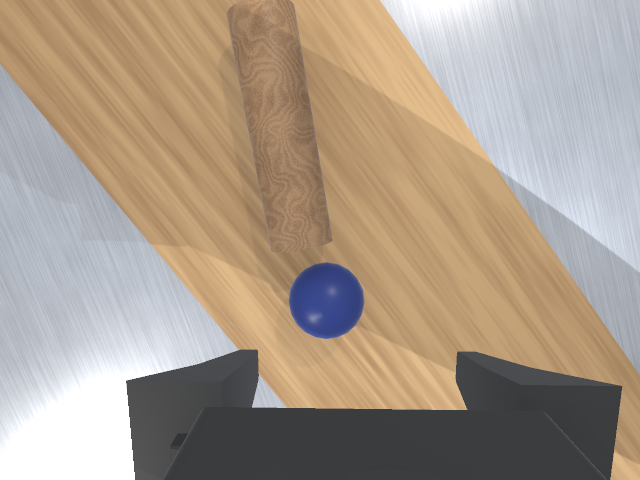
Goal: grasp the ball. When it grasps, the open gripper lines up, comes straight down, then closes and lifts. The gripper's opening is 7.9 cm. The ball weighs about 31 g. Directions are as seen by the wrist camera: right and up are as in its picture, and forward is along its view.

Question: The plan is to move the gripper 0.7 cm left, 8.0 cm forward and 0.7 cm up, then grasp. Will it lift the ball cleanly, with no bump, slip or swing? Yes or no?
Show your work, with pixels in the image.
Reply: Open fingertips: [268, 311] and [398, 311]
Their height above the table: 2.6 cm
Way in: clear.
The fingers overlap it by 2.0 cm from their tips.
Width at the pads: 4.5 cm
Once gripped, the pads press on it about 15° from head-on.
Weight: about 31 g
Center of mass: [326, 300], 0.6 cm horizontally from the middle of where it's gripped
The pads can hold that.
Answer: Yes

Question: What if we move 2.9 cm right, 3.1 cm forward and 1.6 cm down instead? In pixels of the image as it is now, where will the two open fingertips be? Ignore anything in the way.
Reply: [329, 377] and [495, 379]
